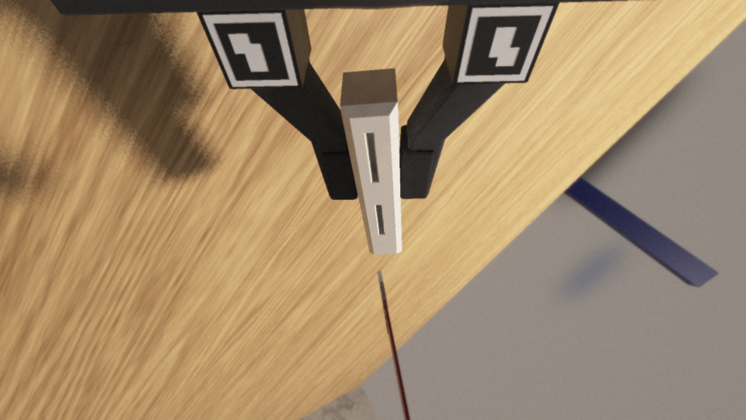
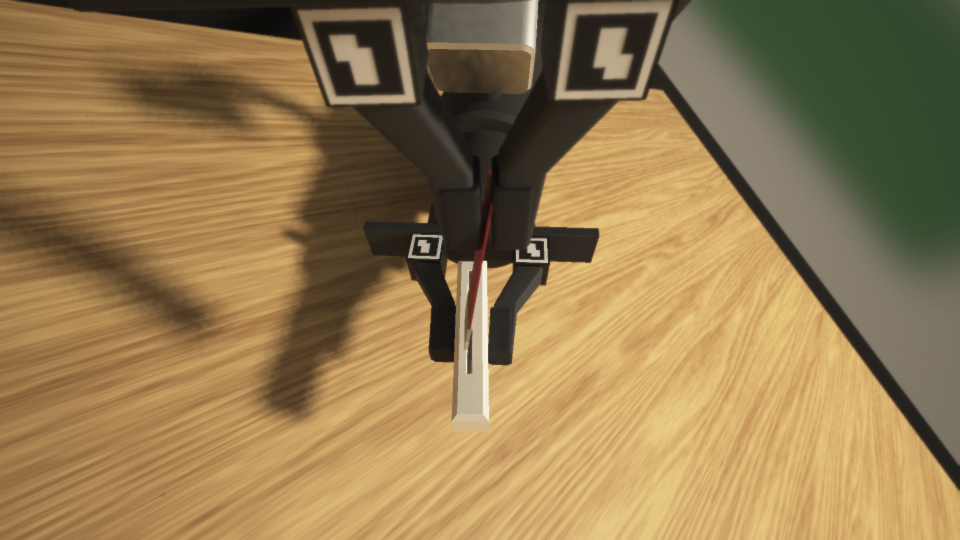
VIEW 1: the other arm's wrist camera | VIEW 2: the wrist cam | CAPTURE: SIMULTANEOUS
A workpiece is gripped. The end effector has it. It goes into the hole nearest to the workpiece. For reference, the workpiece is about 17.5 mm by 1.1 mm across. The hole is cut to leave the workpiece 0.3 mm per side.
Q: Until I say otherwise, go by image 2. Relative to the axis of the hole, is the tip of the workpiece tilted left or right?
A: left
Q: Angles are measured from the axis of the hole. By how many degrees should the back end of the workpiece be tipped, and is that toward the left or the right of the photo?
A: 10.7°, toward the left.
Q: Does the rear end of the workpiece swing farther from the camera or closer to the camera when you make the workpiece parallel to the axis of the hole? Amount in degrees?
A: 13.5 degrees closer
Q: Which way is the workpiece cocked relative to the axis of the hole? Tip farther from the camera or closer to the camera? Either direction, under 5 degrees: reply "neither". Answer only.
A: closer
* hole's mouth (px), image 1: [380, 221]
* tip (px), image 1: [381, 288]
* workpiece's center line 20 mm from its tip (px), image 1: [393, 351]
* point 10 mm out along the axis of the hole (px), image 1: [380, 246]
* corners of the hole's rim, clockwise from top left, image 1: [375, 205], [381, 205], [384, 234], [379, 234]
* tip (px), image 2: [466, 329]
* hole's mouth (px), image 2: [469, 350]
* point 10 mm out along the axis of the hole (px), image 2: [468, 339]
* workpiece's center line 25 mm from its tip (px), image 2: [475, 274]
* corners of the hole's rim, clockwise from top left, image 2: [467, 330], [472, 329], [471, 372], [466, 373]
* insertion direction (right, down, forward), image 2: [0.02, 0.59, 0.81]
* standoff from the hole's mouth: 23 mm
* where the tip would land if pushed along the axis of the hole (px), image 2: [469, 357]
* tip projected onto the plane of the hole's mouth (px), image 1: [380, 225]
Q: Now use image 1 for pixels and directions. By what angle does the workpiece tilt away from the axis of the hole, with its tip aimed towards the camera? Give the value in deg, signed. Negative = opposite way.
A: -15.1
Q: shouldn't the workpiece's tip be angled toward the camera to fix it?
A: yes
